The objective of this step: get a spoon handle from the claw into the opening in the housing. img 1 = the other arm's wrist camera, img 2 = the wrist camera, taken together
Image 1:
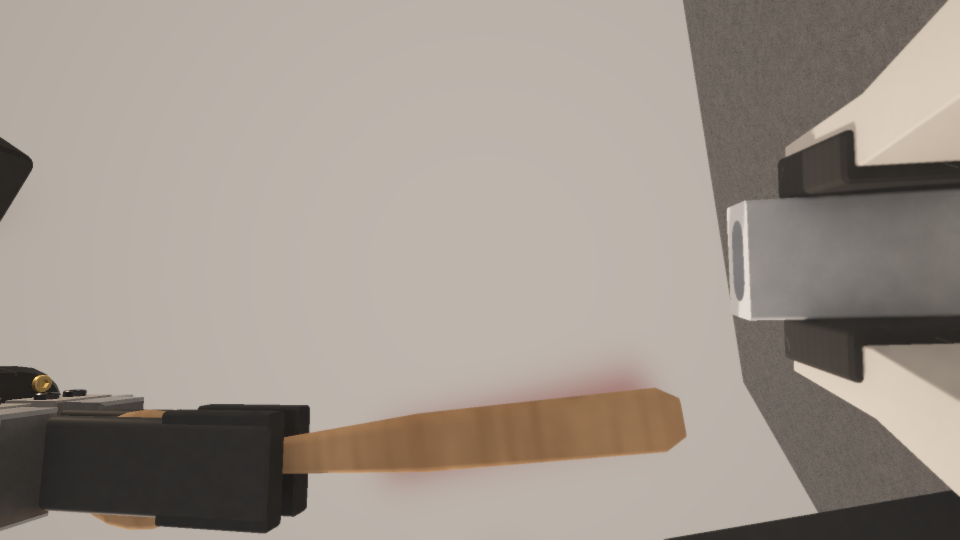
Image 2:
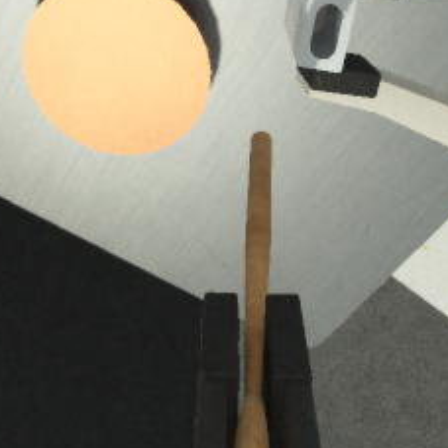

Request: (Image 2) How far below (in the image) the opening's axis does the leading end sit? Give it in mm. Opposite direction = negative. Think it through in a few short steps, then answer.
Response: Leading end at [260, 146], opening at [326, 32]
Gap along the axis ≈ 7.8 mm
Pushed straight in, it lands at [260, 137]
Its miss has a component of 105.7 px toward the bottom of the picture
Scale that way ≈ 3.91 px/mm
Offset = 105.7 / 3.91 = 27.0 mm
Final answer: +27.0

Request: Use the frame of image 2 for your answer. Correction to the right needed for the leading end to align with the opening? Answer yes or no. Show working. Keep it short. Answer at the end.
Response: Leading end at [260, 146], opening at [326, 32]
Gap along the axis ≈ 7.8 mm
Pushed straight in, it lands at [260, 137]
Its miss has a component of 62.0 px to the left
Scale that way ≈ 3.82 px/mm
Offset = 62.0 / 3.82 = 16.2 mm
Final answer: Yes

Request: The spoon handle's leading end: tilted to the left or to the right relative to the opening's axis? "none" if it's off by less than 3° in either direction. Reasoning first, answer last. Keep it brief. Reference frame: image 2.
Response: Leading end at [260, 146]
50 mm back along its center line: [257, 243]
If it were straight, that would be at [268, 218]
The difference has a component of 10.0 px to the left
At about 4.7 px/mm, that's 10.0 / 4.7 = 2.1 mm
Its back end leans asin(2.1 / 50) = 2° that way, so its leading end points to the right
Final answer: none

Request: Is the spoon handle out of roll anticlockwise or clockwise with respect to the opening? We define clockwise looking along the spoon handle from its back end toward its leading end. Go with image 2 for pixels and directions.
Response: Anticlockwise

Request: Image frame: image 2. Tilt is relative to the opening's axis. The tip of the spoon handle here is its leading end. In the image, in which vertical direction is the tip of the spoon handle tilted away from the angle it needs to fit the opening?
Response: Up

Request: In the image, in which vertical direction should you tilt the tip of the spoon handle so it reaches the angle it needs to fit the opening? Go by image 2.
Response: Down
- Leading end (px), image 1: [682, 417]
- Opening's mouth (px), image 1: [738, 260]
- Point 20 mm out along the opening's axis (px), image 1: [613, 265]
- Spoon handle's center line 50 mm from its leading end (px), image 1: [434, 441]
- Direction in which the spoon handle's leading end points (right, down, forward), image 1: [0.96, -0.16, -0.22]
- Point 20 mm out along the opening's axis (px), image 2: [334, 48]
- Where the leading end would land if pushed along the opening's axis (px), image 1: [727, 418]
